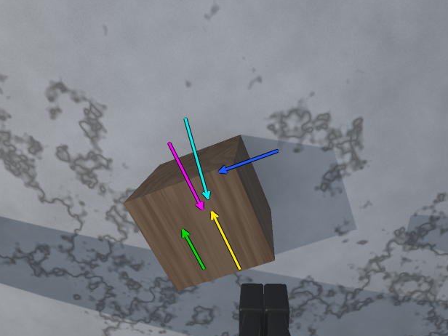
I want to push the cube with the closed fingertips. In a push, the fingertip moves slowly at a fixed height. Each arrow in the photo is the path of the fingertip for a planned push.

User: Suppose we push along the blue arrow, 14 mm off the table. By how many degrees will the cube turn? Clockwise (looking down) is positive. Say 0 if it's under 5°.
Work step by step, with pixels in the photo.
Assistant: The push goes from (277, 150) to (219, 171).
In the photo, it goes mostly left.
The center of mass is at (210, 207). Projected to the push's height, it's at (214, 195).
The push's line passes above the center of mass.
Pushing left, above the center of mass, turns it counterclockwise.
Answer: -25
